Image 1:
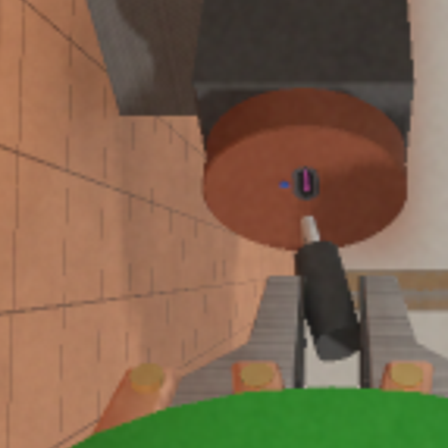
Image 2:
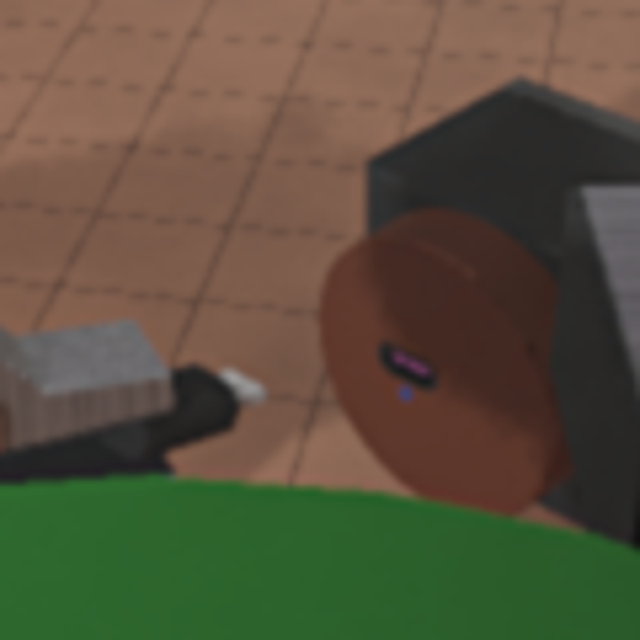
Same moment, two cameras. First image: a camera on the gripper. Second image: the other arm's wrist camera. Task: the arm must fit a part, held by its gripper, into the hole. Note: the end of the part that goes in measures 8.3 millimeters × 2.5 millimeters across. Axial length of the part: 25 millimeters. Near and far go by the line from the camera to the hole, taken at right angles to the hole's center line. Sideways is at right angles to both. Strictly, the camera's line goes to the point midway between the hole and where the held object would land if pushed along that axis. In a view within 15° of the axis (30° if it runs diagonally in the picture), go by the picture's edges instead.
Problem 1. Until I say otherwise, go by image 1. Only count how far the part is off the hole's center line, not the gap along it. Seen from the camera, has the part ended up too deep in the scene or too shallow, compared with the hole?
Too shallow
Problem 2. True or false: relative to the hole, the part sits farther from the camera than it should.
False
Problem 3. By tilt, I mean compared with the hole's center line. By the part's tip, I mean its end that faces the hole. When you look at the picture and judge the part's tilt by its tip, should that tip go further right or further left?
The tip should go further right.
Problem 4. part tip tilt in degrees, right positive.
-13
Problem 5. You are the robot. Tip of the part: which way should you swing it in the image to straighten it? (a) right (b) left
a
